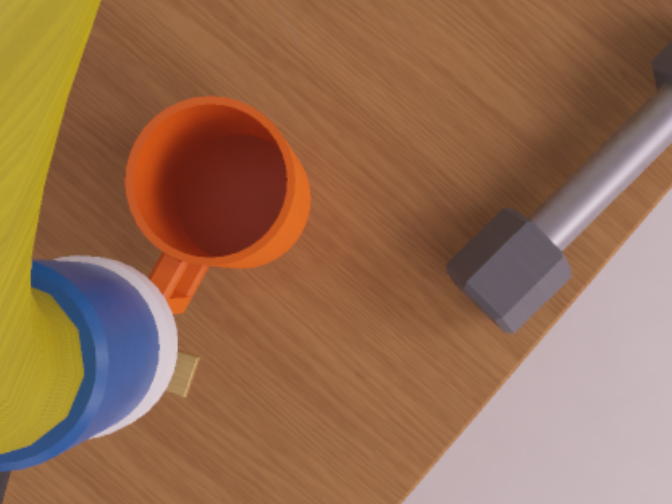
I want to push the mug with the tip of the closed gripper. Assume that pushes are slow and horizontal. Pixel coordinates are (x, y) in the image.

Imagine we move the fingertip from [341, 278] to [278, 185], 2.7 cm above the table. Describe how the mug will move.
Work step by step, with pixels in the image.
In the image, it goes mostly up.
The center of mass is at [222, 203]. Projected to the push's height, it's at [227, 205].
The push's line passes right of the center of mass.
Pushing up, right of the center of mass, turns it counterclockwise.
Answer: It slides, and turns counterclockwise by about 40° (seen from above).
